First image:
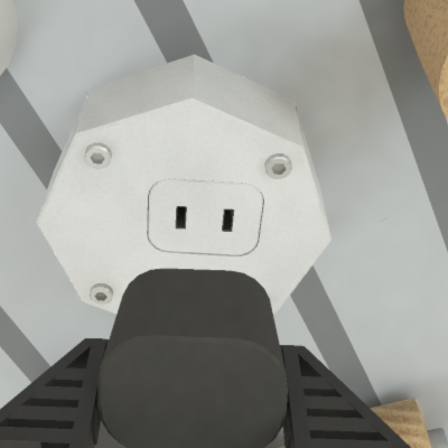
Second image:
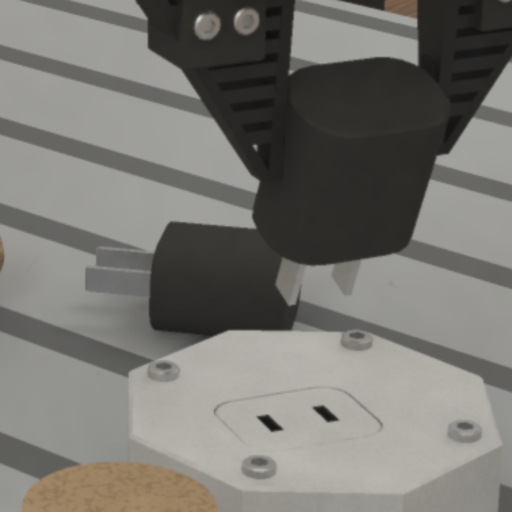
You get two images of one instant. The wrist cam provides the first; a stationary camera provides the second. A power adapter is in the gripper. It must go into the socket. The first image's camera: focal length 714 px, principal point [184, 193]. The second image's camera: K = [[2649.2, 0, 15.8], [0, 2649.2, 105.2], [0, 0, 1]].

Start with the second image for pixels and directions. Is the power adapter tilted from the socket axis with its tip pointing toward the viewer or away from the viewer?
away
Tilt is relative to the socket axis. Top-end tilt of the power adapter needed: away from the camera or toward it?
The top end needs tilting 17.8° away from the camera.
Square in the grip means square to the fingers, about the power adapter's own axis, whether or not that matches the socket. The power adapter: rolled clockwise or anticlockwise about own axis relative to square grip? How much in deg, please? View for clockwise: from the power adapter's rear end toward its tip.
0.0°
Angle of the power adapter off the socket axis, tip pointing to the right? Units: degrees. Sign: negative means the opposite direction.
-10.1
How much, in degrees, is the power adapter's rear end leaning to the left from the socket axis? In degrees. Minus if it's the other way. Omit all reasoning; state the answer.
-10.1
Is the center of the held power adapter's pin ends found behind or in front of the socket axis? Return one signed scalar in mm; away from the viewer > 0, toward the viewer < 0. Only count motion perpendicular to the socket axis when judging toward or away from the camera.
0
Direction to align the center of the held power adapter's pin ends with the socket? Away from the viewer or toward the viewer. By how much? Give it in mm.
0 mm
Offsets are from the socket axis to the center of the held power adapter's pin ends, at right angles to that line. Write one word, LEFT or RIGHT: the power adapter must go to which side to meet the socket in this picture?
LEFT
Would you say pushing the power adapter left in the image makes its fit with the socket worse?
No
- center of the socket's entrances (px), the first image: [204, 219]
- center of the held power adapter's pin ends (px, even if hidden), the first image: [196, 286]
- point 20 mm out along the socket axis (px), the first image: [203, 267]
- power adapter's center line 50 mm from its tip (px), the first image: [192, 396]
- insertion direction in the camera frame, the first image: [0.03, -0.57, 0.82]
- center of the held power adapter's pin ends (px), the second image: [312, 291]
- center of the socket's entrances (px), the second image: [297, 418]
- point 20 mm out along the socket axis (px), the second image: [301, 329]
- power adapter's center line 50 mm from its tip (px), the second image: [367, 97]
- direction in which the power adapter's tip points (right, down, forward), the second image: [-0.14, 0.78, 0.61]
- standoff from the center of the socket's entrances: 29 mm
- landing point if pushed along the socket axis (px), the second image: [307, 419]
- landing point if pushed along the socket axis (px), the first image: [199, 215]
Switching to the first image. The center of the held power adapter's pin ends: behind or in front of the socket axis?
in front
